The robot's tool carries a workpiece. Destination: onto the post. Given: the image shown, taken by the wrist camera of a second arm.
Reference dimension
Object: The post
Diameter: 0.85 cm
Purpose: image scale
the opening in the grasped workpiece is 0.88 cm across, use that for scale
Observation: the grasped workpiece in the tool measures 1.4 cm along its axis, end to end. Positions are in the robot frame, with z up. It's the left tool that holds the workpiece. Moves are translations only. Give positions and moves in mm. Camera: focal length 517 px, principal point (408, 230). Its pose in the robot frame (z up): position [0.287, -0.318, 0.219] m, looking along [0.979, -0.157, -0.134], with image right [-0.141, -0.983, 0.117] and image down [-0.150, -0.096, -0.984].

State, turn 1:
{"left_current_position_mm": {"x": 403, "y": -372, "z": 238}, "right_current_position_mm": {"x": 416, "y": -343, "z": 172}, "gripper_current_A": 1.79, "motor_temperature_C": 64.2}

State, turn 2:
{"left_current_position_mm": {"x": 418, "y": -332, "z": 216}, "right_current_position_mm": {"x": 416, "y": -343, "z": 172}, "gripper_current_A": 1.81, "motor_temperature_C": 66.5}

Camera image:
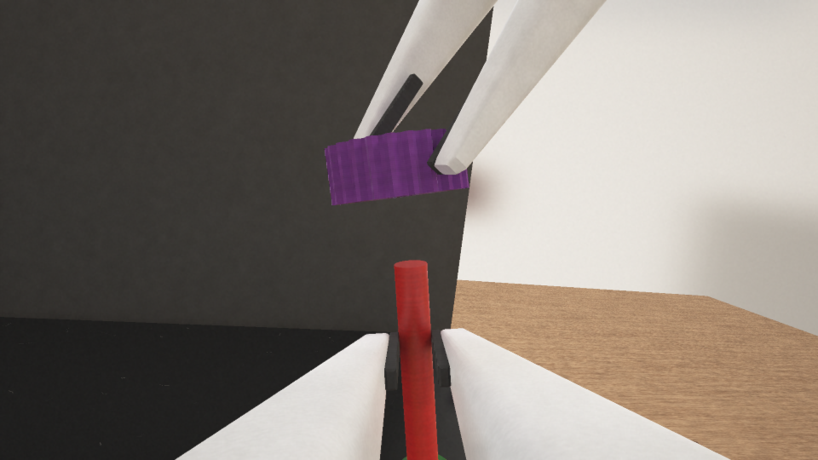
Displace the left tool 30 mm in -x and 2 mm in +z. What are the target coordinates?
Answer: {"x": 388, "y": -332, "z": 218}
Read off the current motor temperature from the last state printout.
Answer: 66.5 C
